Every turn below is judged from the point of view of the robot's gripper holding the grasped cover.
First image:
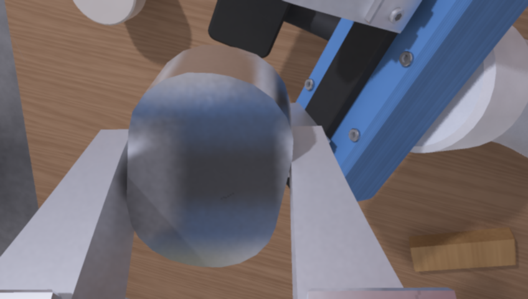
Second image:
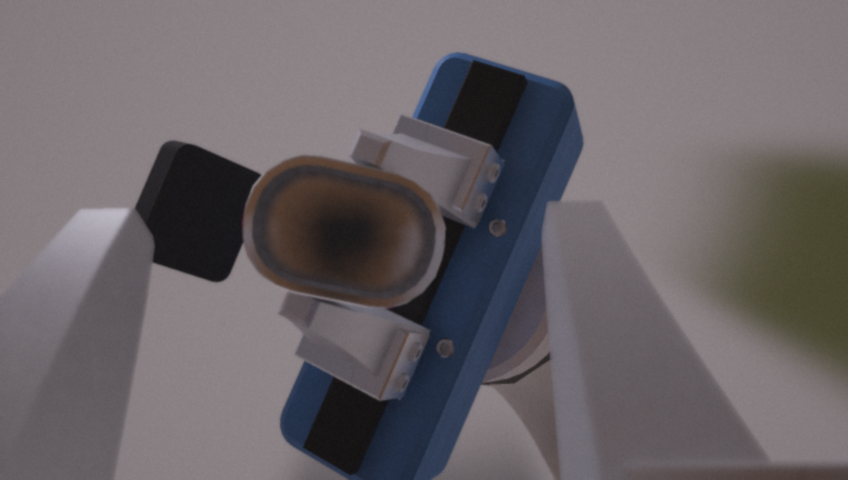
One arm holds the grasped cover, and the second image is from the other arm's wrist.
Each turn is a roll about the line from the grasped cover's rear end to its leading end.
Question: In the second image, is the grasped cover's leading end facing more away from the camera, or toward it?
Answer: Toward
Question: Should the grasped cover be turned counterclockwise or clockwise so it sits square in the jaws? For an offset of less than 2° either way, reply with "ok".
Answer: Counterclockwise
